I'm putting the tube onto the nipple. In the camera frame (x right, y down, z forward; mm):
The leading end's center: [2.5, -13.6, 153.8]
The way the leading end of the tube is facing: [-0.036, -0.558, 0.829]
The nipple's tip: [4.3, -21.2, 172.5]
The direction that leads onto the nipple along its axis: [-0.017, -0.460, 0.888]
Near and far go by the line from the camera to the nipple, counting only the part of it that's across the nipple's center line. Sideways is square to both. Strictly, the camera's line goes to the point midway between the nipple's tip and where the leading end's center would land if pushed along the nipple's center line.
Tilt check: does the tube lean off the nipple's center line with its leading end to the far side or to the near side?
near side
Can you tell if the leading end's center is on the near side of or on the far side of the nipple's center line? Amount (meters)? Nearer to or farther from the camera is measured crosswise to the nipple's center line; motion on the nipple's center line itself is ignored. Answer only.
0.0021 m to the near side
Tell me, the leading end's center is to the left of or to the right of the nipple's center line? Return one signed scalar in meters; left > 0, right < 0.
0.0019
